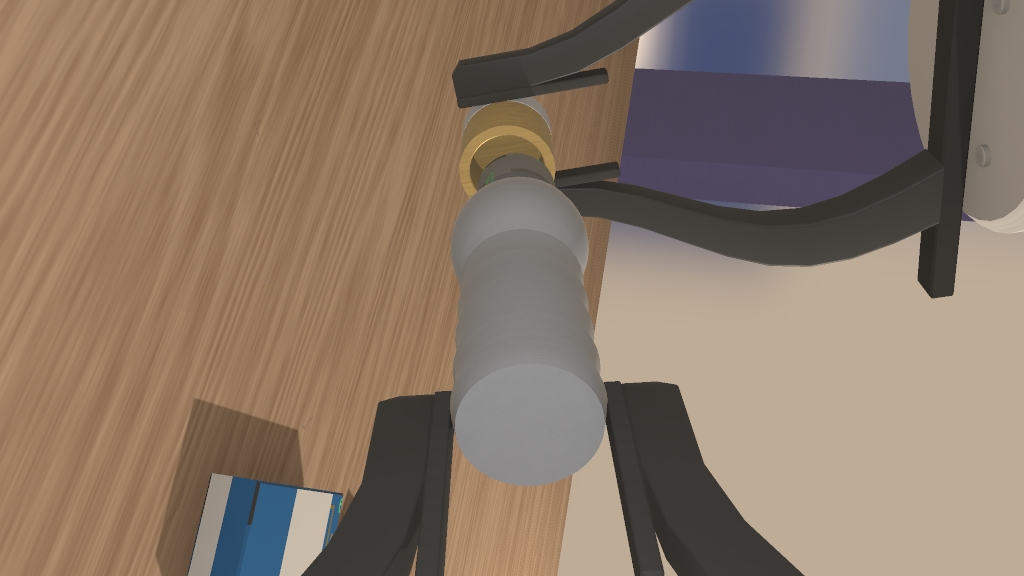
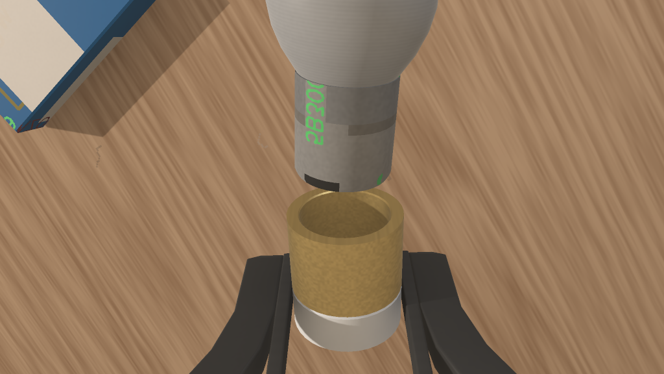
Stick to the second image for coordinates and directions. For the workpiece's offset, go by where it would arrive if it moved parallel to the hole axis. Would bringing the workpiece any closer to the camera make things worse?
Yes
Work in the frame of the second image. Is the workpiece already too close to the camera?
Yes
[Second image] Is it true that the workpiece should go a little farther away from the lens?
Yes
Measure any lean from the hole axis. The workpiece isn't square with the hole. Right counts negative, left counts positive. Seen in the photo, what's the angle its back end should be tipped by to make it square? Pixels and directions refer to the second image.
4°
